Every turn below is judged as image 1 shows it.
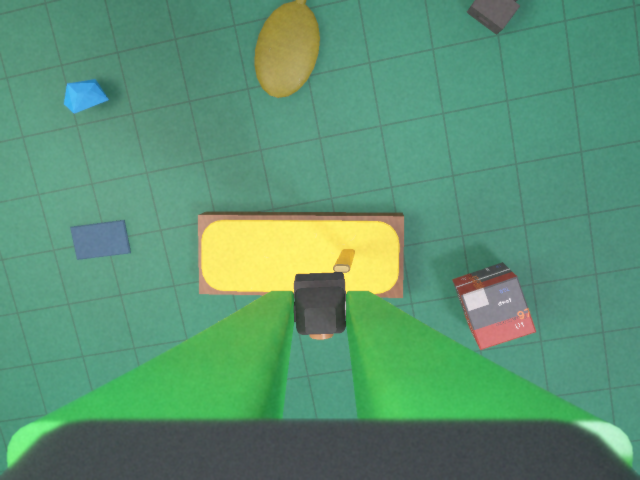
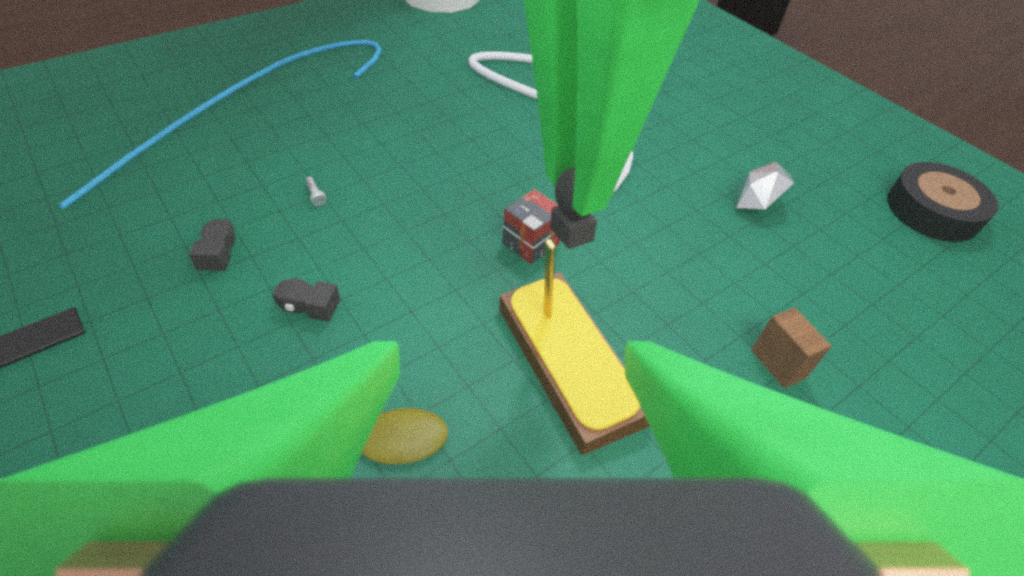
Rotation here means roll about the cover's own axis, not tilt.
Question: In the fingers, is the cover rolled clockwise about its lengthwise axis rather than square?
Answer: no

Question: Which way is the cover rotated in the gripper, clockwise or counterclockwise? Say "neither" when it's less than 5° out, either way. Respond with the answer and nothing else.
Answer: neither
